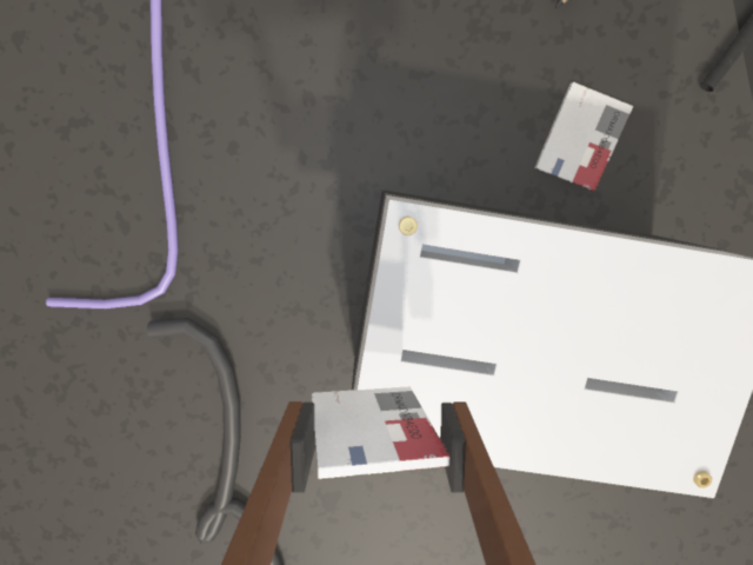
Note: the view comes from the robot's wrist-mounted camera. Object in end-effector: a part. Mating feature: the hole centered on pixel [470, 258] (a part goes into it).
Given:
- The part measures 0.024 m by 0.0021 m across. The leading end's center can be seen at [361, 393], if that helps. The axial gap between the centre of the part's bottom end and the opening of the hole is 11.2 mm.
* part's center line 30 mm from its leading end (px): [383, 461]
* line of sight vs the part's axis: 25°
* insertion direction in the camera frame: [-0.01, -0.22, 0.98]
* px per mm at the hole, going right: 4.0
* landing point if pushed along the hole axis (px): [362, 374]
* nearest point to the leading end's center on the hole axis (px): [480, 266]
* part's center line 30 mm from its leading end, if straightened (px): [358, 465]
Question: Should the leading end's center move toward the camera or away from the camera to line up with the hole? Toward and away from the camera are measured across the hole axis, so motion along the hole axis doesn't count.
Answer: toward
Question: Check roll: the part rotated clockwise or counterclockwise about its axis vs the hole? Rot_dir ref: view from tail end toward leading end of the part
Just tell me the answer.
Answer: counterclockwise
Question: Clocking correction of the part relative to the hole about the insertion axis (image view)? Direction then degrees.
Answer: CW 9 deg
